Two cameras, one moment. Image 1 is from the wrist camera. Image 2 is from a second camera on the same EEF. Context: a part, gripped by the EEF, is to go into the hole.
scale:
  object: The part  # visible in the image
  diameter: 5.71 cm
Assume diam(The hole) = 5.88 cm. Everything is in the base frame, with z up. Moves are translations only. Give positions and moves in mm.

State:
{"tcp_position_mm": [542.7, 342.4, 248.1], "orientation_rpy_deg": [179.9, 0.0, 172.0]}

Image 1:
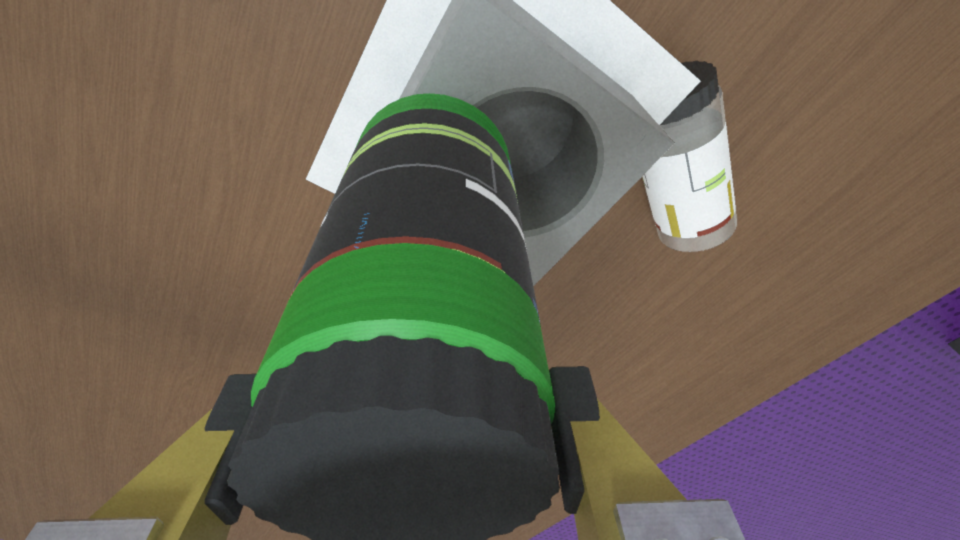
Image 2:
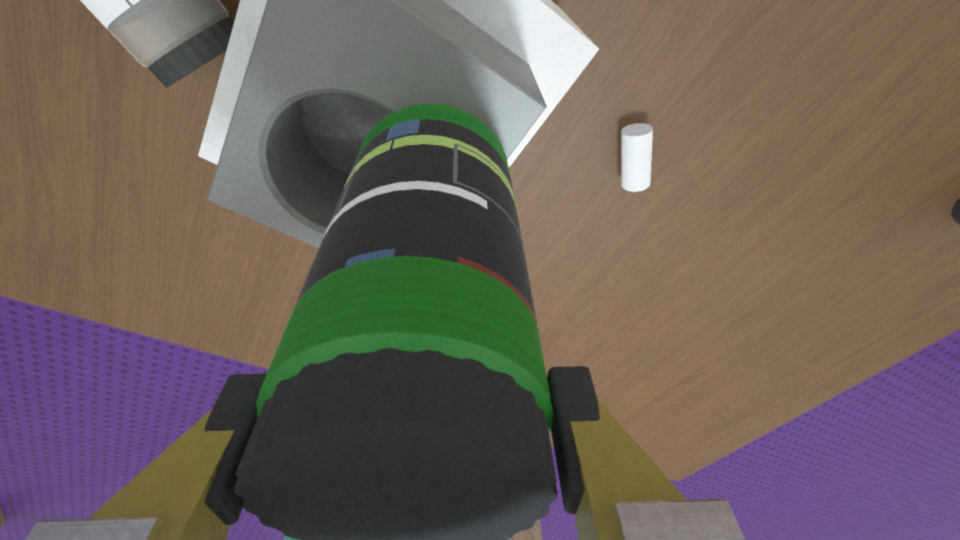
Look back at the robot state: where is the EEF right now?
[542.7, 342.4, 248.1]

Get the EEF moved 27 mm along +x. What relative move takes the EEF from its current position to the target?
[27.0, 0.0, 0.0]
